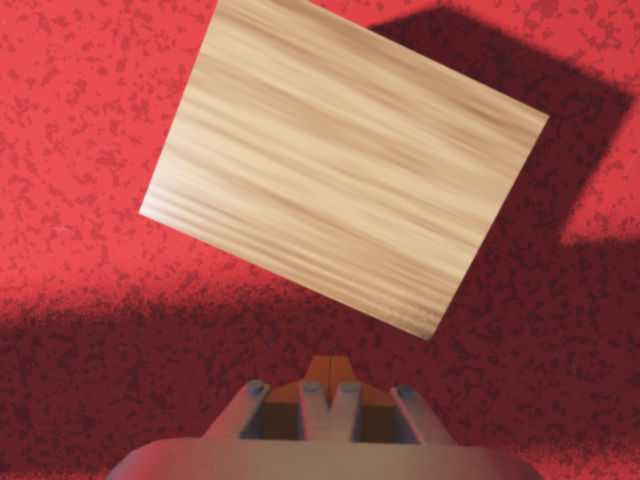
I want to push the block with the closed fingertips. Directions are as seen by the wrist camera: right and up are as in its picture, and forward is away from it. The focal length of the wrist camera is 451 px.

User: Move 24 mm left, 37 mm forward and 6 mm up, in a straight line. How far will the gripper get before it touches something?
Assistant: All the way

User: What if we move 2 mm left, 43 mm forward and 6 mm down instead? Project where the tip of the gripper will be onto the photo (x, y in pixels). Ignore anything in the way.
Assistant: (323, 365)

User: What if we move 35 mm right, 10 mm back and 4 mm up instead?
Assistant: (445, 382)

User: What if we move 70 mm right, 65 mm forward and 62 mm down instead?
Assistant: (475, 471)

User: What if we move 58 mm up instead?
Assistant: (330, 209)
